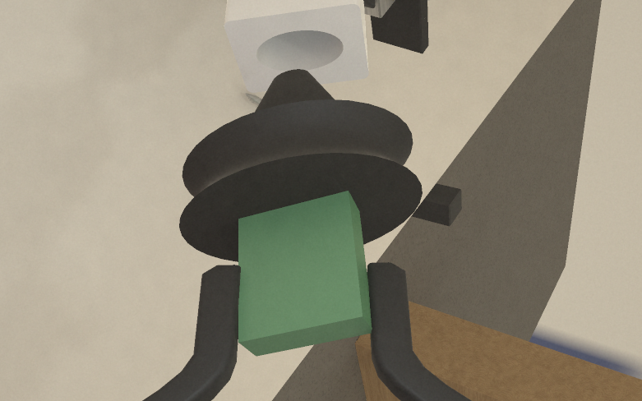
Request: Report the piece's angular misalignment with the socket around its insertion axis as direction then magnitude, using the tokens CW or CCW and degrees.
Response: CCW 9

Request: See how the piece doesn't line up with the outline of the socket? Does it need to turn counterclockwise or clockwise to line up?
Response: clockwise

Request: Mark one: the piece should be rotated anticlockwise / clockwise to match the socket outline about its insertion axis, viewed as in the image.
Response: clockwise

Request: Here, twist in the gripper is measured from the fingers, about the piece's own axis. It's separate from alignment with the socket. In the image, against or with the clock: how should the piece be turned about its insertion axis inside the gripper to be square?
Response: with the clock

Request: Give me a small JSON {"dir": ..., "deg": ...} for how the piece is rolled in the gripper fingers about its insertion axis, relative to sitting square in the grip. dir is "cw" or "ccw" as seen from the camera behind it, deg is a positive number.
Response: {"dir": "ccw", "deg": 18}

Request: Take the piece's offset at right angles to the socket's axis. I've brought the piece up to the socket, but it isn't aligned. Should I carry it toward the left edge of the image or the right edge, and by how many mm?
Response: The right edge, 1.9 mm

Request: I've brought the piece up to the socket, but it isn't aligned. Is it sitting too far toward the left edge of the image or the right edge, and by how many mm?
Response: The left edge, 1.9 mm

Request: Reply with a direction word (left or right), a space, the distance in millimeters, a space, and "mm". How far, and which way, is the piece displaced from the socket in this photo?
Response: left 1.9 mm

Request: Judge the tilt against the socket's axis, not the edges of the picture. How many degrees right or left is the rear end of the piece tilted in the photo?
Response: 3° right.

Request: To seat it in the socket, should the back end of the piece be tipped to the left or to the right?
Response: left

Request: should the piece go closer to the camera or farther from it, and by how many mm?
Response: farther from the camera, 1.5 mm
